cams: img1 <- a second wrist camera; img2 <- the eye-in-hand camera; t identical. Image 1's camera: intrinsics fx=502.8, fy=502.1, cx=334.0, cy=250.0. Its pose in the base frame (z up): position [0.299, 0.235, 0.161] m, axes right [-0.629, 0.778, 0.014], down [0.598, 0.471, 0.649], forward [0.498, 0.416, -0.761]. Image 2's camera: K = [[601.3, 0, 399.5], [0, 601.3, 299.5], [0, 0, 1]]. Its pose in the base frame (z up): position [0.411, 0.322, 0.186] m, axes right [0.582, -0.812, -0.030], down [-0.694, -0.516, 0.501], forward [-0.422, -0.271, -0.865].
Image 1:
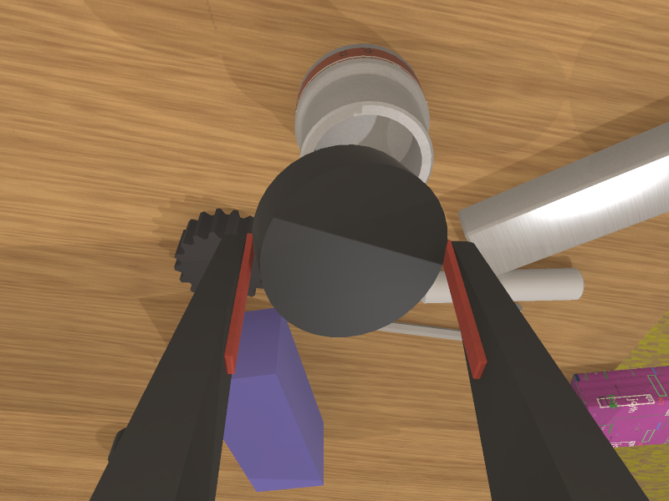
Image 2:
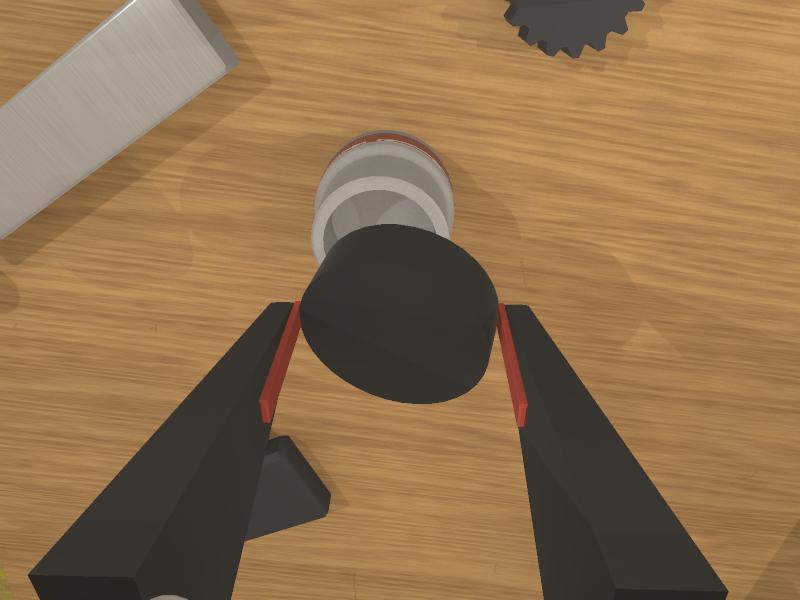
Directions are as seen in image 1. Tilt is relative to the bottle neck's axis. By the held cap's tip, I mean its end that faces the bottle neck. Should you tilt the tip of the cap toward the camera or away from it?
toward

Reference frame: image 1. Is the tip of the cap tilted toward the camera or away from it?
away

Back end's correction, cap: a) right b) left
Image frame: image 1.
b

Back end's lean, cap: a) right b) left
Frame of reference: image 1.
a

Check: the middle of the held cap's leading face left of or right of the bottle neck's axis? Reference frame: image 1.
left

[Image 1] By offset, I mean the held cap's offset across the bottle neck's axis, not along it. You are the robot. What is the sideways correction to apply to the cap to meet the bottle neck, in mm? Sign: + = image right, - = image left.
+8.0 mm

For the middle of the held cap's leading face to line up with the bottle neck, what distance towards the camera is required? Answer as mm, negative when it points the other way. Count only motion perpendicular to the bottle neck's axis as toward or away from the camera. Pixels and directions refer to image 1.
-1.0

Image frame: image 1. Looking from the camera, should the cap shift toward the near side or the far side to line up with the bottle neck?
Far side
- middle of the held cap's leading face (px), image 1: (340, 231)
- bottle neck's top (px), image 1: (366, 166)
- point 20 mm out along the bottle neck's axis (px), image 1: (371, 207)
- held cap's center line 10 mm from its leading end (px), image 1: (353, 250)
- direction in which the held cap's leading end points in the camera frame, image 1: [-0.27, -0.45, 0.85]
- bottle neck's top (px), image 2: (380, 244)
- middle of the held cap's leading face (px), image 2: (407, 299)
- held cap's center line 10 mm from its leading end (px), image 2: (395, 329)
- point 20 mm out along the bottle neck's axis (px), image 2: (375, 279)
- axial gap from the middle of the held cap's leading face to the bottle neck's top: 29.9 mm
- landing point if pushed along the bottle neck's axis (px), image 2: (409, 244)
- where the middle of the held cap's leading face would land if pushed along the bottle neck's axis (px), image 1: (338, 165)
